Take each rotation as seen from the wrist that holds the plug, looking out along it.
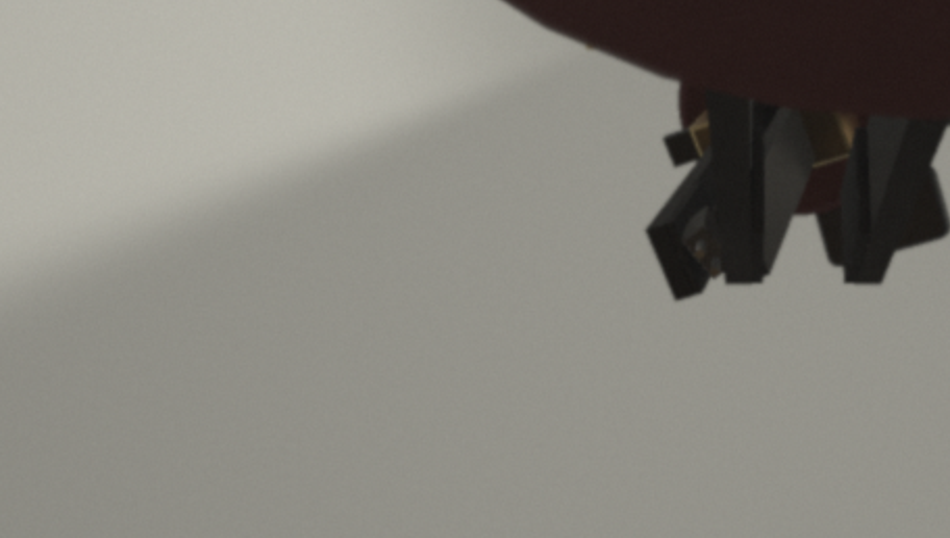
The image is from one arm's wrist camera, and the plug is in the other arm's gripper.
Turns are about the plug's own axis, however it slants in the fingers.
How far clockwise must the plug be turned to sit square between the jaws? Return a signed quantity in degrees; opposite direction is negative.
-18
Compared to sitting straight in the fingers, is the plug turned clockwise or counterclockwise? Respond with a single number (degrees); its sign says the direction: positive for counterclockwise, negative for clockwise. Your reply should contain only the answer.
-18
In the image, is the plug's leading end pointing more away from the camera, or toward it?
Toward
